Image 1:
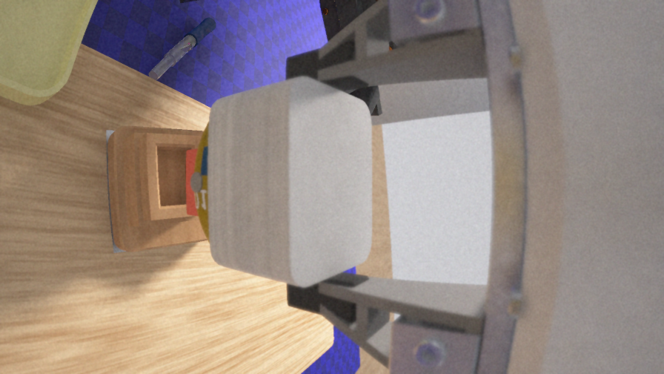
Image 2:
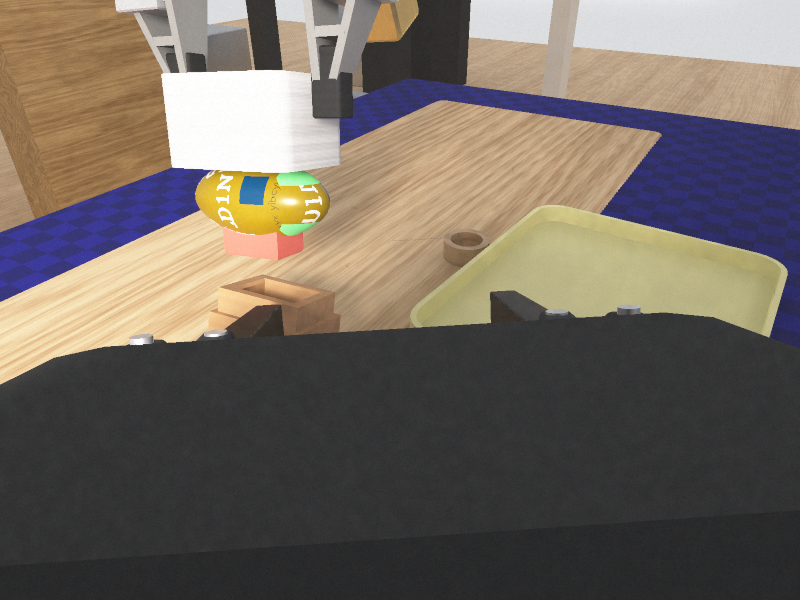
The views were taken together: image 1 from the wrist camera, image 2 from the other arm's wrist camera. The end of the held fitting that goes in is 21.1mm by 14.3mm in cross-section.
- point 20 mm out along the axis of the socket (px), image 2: [282, 232]
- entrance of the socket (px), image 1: [177, 175]
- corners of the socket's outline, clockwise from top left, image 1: [158, 145], [192, 147], [196, 203], [161, 206]
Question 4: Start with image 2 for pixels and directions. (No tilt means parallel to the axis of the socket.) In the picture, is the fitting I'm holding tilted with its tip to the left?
No
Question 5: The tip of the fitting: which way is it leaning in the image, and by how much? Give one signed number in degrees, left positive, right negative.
-7°
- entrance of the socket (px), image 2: [278, 289]
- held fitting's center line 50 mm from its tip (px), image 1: [321, 181]
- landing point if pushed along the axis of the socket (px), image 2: [262, 289]
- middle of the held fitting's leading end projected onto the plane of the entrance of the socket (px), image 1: [185, 185]
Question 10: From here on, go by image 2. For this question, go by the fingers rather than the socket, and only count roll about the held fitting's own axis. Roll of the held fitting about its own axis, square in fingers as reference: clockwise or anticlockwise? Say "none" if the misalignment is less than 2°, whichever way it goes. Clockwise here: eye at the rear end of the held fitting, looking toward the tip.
none
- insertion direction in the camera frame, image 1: [-0.79, 0.09, 0.60]
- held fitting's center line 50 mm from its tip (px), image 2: [253, 92]
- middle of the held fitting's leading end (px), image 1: [202, 182]
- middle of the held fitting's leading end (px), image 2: [264, 252]
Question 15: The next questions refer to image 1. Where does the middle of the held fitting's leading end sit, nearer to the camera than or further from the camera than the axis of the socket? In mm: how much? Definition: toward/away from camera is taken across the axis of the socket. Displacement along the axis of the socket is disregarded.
further, 3 mm
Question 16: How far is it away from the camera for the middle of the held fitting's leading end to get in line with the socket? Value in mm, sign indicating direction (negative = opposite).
-3
